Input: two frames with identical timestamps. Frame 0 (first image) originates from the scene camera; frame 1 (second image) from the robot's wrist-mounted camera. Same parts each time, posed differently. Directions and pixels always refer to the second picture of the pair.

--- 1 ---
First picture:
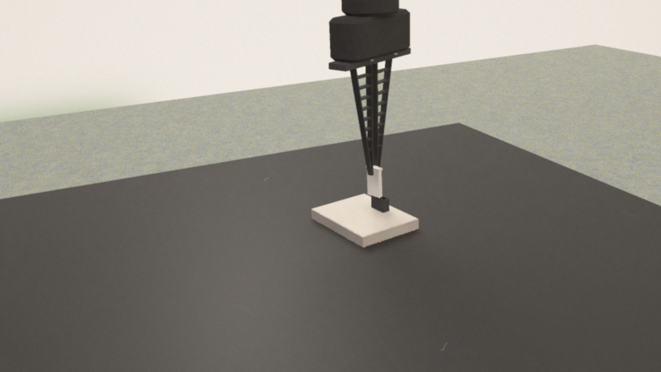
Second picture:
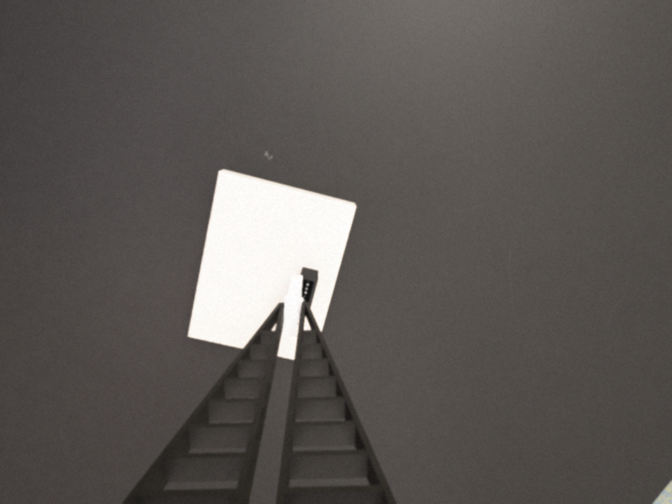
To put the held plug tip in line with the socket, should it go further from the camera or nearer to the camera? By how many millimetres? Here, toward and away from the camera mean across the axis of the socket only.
3 mm further
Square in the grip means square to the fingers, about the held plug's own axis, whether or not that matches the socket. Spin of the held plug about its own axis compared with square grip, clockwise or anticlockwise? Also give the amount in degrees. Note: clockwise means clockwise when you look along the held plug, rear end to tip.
4 deg clockwise
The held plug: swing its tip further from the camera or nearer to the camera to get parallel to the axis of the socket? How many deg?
0 deg
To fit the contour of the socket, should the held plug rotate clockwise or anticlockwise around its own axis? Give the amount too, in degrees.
11 deg clockwise
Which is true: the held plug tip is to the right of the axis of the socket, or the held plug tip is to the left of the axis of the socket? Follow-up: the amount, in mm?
4 mm left
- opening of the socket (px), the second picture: (304, 295)
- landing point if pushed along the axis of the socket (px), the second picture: (296, 289)

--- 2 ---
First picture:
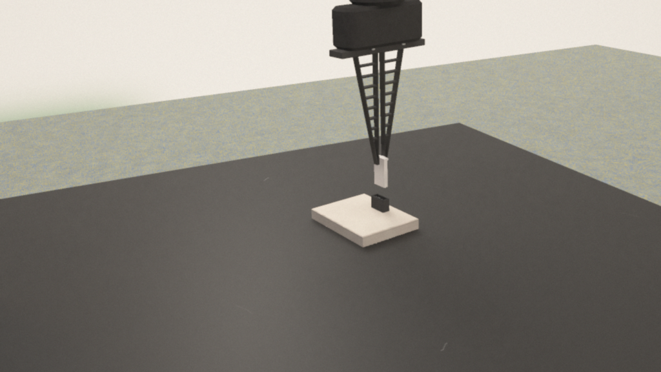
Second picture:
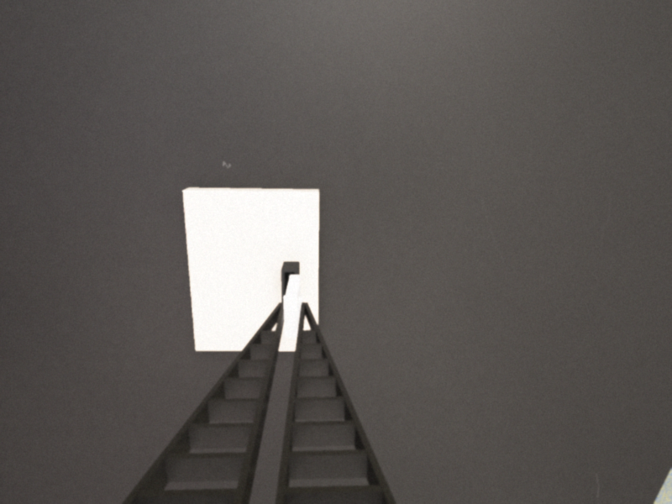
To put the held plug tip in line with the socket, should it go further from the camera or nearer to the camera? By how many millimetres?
3 mm further
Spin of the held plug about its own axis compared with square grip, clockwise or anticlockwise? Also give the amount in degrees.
0 deg
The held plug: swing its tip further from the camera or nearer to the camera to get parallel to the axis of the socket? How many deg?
0 deg
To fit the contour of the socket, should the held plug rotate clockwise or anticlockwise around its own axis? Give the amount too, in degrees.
1 deg clockwise
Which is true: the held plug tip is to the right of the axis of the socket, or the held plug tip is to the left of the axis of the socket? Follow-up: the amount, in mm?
3 mm right
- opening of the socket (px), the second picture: (289, 287)
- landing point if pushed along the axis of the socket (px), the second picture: (297, 282)

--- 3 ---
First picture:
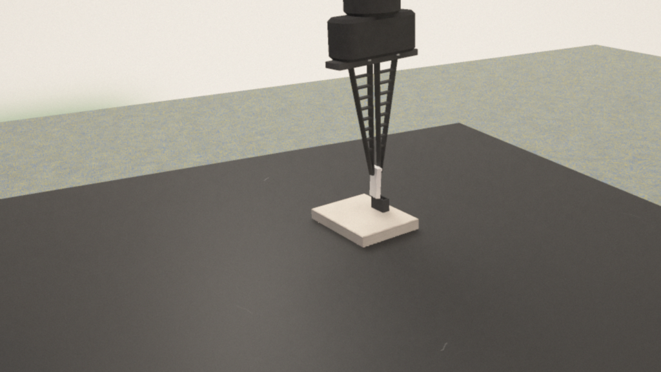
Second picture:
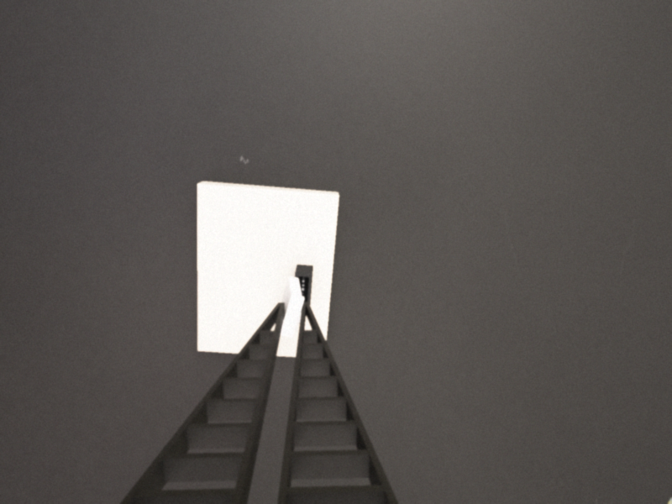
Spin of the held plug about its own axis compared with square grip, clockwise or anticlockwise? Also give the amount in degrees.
17 deg clockwise
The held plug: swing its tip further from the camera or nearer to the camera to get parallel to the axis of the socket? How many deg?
4 deg nearer
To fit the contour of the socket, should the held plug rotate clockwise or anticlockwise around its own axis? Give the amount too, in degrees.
13 deg anticlockwise
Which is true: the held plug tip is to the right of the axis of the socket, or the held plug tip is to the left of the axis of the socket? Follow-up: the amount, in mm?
6 mm left
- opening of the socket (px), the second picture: (302, 292)
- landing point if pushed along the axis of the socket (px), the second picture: (289, 291)
